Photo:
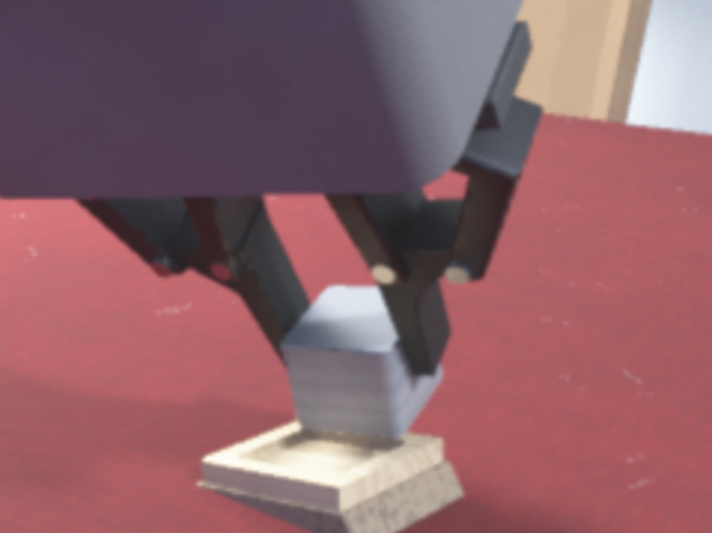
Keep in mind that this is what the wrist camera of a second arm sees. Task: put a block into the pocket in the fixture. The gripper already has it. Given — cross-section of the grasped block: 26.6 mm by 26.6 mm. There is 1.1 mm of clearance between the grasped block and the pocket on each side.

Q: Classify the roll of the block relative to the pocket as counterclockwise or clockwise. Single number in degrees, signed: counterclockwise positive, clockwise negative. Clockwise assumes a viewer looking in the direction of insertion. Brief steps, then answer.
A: Across its leading end, its midline runs from (320, 397) to (424, 406)
Matched to the pocket, that would run from (324, 392) to (419, 411)
So it's rolled about 10° counterclockwise
Answer: +10
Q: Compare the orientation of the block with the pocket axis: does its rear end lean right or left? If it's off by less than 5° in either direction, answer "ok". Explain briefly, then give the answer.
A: Leading end at (371, 401)
20 mm back along its center line: (357, 324)
If it were straight, that would be at (369, 313)
The difference has a component of 12.4 px left
At about 4.52 px/mm, that's 12.4 / 4.52 = 2.7 mm
Its rear end leans asin(2.7 / 20) = 8° that way, so its leading end points right
Answer: left
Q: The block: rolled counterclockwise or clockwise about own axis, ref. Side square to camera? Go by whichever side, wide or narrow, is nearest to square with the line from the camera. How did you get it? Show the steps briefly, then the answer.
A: Across its leading end, its midline runs from (320, 397) to (424, 406)
Square to the camera, that would run from (314, 413) to (428, 390)
So it's rolled about 29° clockwise
Answer: clockwise
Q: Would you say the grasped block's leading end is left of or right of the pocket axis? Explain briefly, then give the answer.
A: Leading end at (371, 401), pocket at (321, 449)
Gap along the axis ≈ 6.3 mm
Pushed straight in, it lands at (371, 428)
Its miss has a component of 50.4 px right
Scale that way ≈ 4.38 px/mm
Offset = 50.4 / 4.38 = 11.5 mm
Answer: right
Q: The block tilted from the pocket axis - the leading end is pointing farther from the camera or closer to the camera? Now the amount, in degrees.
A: farther, 17°
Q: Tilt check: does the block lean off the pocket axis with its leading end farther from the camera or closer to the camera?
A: farther
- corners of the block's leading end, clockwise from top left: (343, 367), (446, 374), (401, 439), (295, 429)
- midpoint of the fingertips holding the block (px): (366, 350)
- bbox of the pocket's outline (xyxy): [231, 425, 411, 476]
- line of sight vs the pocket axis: 73°
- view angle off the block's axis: 59°
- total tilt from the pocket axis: 19°
